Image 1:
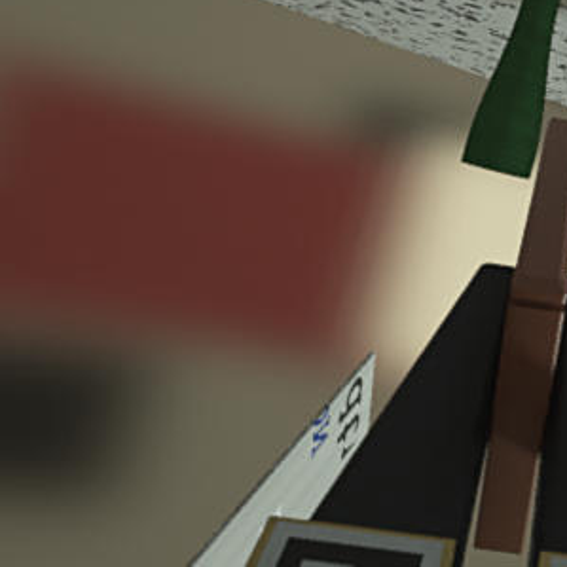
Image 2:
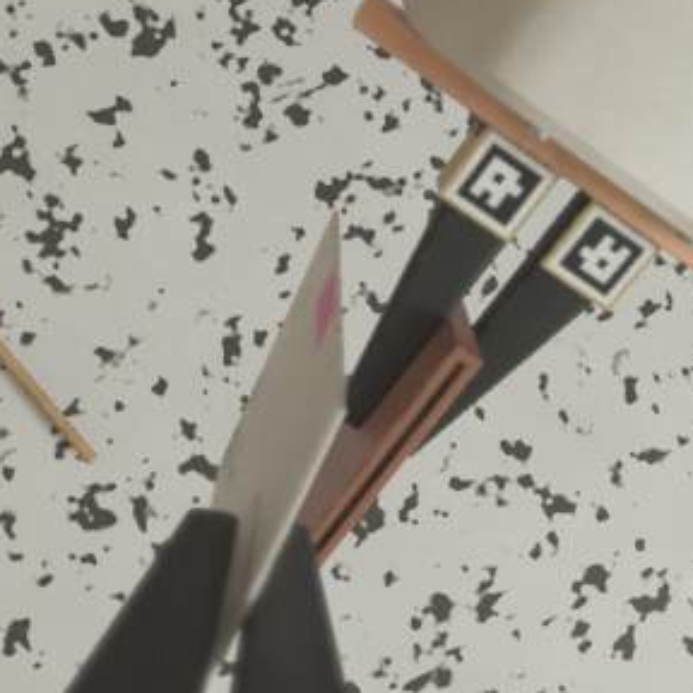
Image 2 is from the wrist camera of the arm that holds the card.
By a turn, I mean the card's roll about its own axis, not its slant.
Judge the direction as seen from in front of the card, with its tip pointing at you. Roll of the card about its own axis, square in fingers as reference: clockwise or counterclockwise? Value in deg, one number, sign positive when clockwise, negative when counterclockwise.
-13

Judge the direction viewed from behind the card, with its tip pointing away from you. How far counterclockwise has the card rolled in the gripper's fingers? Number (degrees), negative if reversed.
-13

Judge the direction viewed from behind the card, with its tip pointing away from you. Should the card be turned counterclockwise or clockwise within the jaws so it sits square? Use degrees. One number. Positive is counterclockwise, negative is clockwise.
+13
